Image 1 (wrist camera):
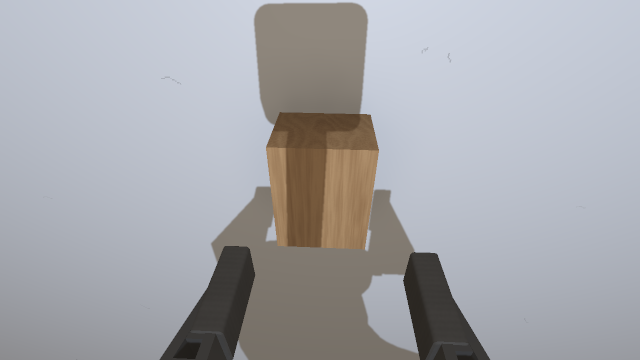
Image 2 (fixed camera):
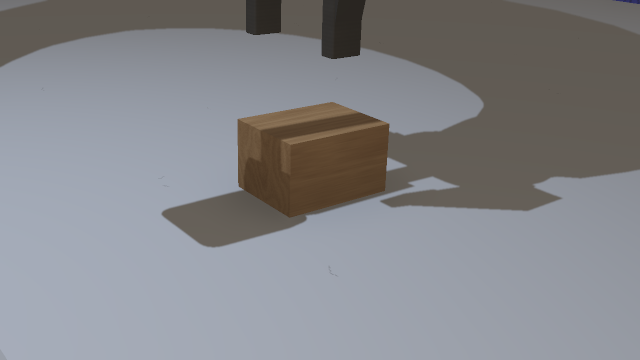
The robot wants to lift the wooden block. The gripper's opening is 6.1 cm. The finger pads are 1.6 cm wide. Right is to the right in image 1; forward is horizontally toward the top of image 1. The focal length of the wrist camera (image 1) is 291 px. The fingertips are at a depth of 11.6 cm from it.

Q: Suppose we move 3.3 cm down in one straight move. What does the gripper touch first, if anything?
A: Nothing

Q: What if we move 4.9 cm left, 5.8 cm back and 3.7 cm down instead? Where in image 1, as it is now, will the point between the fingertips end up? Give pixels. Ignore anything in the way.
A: (249, 272)

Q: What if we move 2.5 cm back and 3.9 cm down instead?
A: (328, 235)

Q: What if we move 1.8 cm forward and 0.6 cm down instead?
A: (329, 221)

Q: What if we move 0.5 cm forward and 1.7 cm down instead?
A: (329, 224)

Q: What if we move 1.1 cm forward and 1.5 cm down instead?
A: (330, 217)

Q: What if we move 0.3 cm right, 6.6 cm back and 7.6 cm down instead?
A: (333, 237)
